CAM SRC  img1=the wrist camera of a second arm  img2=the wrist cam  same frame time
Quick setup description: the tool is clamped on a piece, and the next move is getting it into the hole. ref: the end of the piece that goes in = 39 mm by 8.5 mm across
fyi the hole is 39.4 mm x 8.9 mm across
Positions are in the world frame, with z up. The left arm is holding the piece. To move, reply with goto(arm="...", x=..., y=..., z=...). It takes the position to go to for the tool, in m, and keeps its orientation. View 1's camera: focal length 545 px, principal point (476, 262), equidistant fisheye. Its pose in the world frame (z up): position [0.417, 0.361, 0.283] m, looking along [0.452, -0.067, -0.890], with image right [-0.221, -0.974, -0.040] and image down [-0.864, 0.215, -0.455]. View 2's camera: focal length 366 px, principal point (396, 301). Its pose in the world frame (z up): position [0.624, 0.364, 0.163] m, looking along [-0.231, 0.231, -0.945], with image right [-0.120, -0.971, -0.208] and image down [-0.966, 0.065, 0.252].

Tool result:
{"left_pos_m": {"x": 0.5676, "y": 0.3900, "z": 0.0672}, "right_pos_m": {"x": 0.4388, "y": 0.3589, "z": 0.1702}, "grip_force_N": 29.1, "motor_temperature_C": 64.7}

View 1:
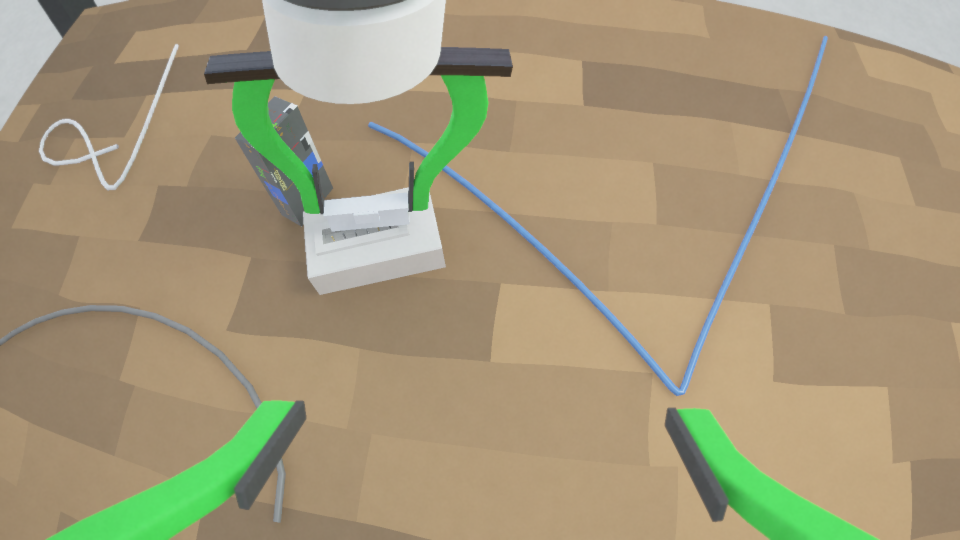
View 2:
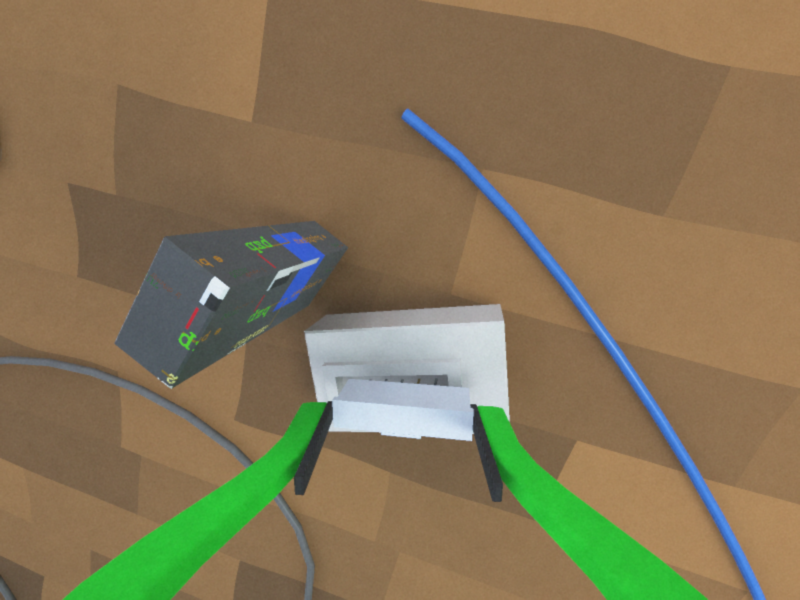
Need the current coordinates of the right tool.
{"x": 0.4388, "y": 0.3589, "z": 0.1702}

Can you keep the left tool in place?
goto(arm="left", x=0.5676, y=0.3900, z=0.0672)

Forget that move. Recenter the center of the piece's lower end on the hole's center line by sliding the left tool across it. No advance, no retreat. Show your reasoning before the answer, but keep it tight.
Now at {"x": 0.5676, "y": 0.3900, "z": 0.0672}
Move by {"x": 0.0001, "y": 0.0067, "z": 0.0000}
x: 0.5676 + 0.0001 = 0.5677
y: 0.3900 + 0.0067 = 0.3967
z: 0.0672 + 0.0000 = 0.0672
Answer: goto(arm="left", x=0.5677, y=0.3967, z=0.0672)
